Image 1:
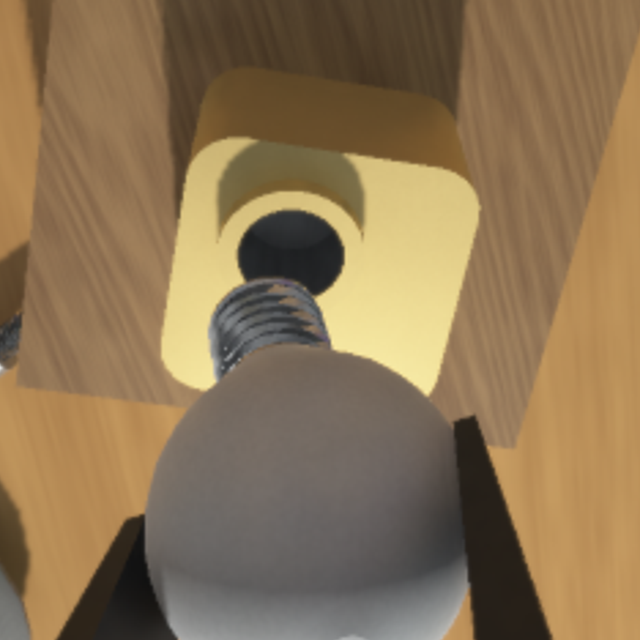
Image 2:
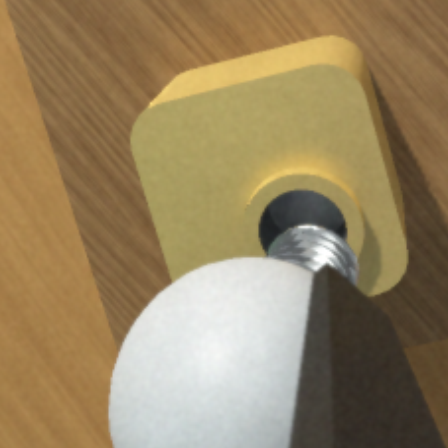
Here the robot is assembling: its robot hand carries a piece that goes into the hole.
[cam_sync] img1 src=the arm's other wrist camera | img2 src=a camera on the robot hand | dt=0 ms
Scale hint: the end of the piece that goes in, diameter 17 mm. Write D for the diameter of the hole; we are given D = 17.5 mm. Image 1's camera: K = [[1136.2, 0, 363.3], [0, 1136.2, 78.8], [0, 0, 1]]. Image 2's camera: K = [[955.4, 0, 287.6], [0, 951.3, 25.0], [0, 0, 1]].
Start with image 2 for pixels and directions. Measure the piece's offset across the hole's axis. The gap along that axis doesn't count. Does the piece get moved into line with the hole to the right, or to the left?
left
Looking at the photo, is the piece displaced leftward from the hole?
No
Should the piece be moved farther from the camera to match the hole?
Yes
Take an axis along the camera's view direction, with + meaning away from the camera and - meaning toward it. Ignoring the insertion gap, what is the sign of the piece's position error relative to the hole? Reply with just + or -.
-
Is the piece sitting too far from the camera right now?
No
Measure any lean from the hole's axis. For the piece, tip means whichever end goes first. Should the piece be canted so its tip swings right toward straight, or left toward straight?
Left
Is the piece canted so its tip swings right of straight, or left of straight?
Right
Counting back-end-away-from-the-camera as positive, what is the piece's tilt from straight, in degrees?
5 degrees
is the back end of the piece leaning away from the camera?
yes
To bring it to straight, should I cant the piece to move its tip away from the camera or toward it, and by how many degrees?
Tip away from the camera, 5°
